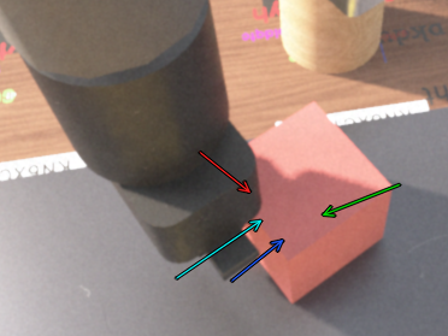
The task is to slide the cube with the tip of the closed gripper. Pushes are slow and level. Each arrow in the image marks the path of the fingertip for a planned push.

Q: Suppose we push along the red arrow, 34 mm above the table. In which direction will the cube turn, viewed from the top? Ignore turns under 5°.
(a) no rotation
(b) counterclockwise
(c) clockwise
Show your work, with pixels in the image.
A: The push goes from [200, 152] to [249, 191].
In the image, it goes mostly right.
The center of mass is at [303, 203]. Projected to the push's height, it's at [302, 198].
The push's line passes below the center of mass.
Pushing right, below the center of mass, turns it counterclockwise.
Answer: b
